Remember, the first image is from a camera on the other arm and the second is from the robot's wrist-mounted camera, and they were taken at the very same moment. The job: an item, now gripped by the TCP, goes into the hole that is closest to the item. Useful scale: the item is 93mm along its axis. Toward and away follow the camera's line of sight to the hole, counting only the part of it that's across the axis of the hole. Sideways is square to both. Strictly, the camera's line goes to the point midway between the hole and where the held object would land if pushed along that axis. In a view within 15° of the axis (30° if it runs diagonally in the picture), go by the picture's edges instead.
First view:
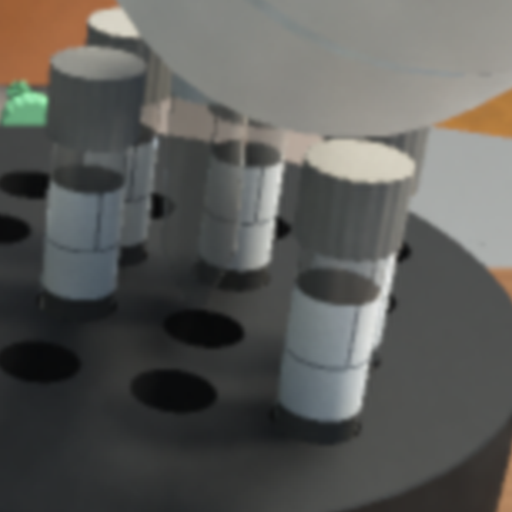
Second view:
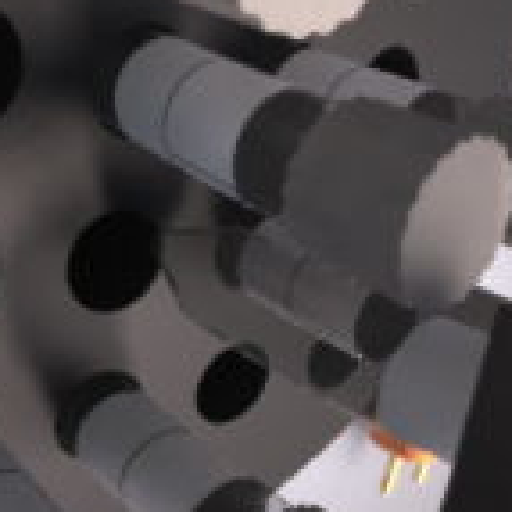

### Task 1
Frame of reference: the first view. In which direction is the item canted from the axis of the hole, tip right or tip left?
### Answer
right
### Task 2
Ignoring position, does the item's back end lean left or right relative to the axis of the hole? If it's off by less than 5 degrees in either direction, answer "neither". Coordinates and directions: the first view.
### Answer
neither
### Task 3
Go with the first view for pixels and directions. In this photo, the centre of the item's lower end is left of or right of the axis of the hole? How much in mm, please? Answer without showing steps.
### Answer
left, 2.2 mm
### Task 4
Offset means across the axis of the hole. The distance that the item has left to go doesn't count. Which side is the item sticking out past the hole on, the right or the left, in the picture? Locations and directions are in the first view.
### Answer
left
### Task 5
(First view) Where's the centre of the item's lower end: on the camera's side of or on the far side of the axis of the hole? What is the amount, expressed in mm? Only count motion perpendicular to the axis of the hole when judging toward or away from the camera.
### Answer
far side, 6.8 mm
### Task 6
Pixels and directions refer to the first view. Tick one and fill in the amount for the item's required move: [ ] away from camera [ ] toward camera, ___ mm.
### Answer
Toward camera, 6.8 mm
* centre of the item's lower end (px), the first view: x=195, y=304
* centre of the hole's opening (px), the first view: x=203, y=328
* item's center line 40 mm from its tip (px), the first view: x=208, y=119
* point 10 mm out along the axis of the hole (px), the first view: x=209, y=283
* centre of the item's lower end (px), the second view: x=161, y=241
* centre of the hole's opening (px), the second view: x=116, y=262
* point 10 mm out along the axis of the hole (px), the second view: x=158, y=294
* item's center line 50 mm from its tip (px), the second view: x=454, y=392
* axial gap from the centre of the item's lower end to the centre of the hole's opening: 1.5 mm
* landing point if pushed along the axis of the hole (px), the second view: x=155, y=237
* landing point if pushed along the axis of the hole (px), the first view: x=194, y=311
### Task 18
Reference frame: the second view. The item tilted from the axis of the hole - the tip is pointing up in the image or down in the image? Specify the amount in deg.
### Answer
down, 2 degrees
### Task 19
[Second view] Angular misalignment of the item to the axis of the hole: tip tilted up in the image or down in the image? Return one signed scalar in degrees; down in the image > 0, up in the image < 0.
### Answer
+2
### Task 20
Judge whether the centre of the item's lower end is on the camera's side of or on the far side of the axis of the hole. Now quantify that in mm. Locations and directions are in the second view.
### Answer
far side, 3.4 mm
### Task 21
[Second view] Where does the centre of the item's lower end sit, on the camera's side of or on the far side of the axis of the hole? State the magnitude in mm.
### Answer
far side, 3.4 mm
